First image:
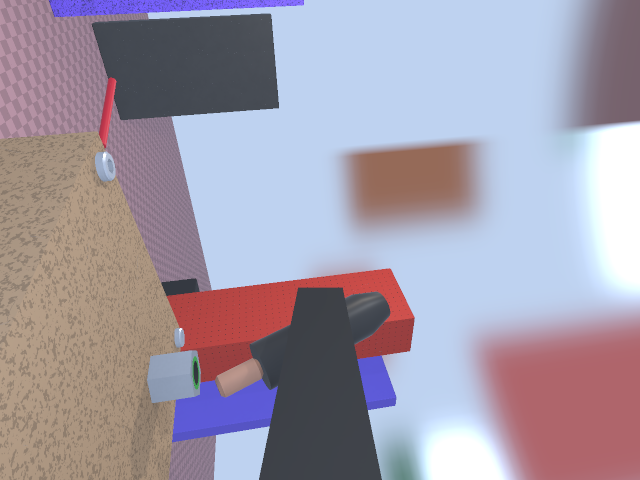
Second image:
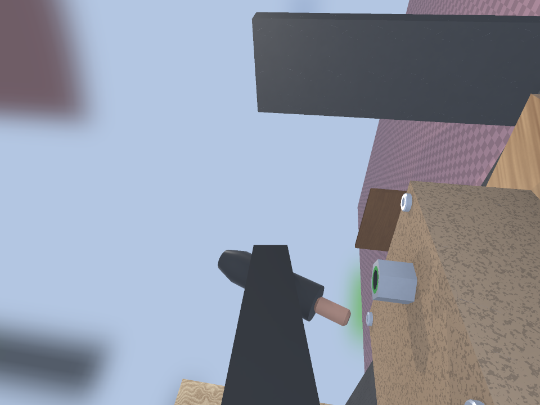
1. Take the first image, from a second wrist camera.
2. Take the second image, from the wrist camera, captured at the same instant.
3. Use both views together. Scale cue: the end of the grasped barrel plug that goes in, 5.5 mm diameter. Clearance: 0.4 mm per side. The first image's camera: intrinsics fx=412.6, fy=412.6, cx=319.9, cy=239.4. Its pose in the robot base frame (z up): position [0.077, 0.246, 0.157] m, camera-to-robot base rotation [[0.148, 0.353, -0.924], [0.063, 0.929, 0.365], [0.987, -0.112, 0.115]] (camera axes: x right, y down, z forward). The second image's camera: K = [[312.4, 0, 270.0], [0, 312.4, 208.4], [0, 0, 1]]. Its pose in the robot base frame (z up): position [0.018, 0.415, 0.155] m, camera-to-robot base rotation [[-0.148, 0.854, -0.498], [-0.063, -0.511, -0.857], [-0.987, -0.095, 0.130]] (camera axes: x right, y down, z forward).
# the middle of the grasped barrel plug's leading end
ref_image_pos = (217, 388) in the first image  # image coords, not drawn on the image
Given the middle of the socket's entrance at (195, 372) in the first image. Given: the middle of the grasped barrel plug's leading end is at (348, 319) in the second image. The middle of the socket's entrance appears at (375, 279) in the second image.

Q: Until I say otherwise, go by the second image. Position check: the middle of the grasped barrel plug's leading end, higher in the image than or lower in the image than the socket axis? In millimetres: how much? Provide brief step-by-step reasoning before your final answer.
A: Tip at (348, 319), socket at (375, 279)
Gap along the axis ≈ 7.4 mm
Pushed straight in, it lands at (373, 322)
Its miss has a component of 42.8 px down in the image
Scale that way ≈ 3.3 px/mm
Offset = 42.8 / 3.3 = 13.0 mm
Final answer: 13.0 mm lower
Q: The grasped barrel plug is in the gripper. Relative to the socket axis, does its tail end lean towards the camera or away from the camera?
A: away
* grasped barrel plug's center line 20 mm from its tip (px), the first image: (292, 350)
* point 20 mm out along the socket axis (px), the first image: (270, 361)
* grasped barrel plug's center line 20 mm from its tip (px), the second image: (292, 291)
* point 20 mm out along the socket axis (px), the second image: (312, 272)
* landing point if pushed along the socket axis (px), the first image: (186, 393)
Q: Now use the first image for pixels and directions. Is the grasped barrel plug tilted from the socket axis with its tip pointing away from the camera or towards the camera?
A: towards
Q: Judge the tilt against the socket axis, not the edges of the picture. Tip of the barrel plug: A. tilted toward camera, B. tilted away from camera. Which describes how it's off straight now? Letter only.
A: A
